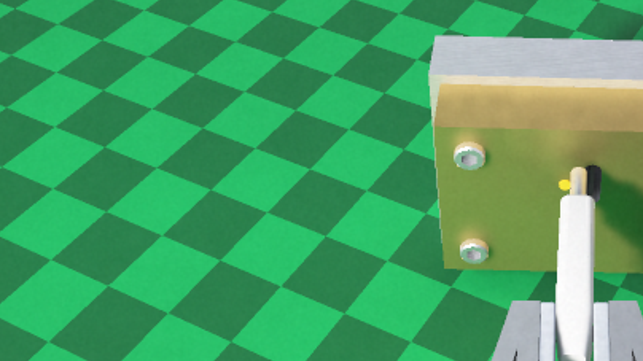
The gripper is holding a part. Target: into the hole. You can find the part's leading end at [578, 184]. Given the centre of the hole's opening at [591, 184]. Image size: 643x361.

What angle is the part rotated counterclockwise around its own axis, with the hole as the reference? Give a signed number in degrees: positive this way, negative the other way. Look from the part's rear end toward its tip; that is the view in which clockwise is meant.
1.9
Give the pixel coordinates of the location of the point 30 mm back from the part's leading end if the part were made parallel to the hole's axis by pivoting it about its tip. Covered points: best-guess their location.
[579, 338]
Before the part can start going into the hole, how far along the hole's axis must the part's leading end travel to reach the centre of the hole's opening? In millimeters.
3 mm
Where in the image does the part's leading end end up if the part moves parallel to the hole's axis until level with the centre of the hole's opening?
[578, 171]
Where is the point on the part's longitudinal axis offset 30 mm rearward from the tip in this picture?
[574, 340]
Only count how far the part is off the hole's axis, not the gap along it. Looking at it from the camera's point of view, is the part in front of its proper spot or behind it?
front
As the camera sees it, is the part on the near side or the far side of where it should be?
the near side
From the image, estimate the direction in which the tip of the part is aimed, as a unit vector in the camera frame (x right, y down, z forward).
[0.02, -0.67, 0.75]
